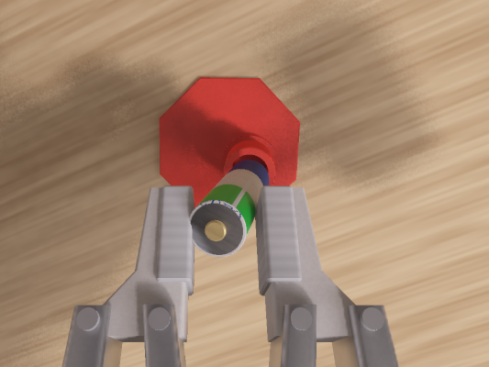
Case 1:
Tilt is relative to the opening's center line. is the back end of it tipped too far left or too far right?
left
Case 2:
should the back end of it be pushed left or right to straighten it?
right
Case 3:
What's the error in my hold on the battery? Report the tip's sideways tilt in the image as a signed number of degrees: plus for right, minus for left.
8°
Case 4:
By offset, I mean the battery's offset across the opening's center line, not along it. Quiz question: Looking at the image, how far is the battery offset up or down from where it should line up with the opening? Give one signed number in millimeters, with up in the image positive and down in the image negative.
+1 mm
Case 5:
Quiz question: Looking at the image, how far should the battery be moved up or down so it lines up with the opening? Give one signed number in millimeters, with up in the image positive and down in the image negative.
-1 mm
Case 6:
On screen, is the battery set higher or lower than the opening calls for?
higher
